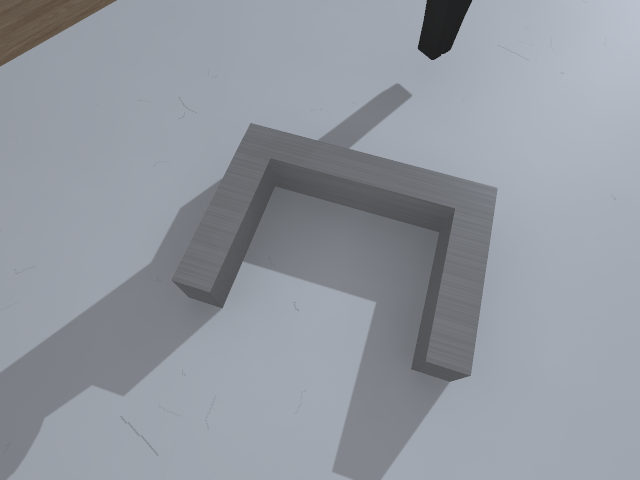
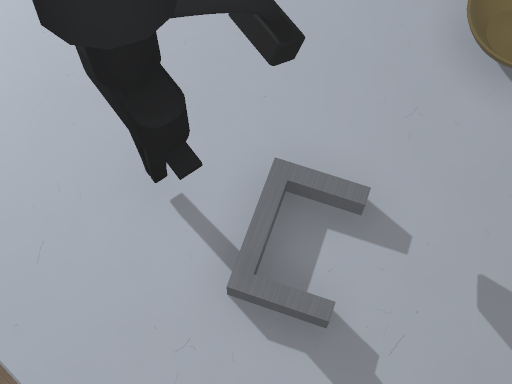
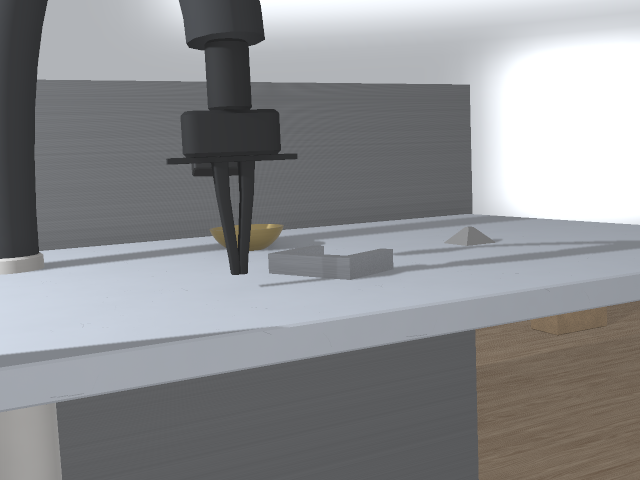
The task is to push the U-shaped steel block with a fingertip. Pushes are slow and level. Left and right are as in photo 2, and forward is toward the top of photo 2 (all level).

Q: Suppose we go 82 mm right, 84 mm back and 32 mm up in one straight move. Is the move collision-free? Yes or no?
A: Yes
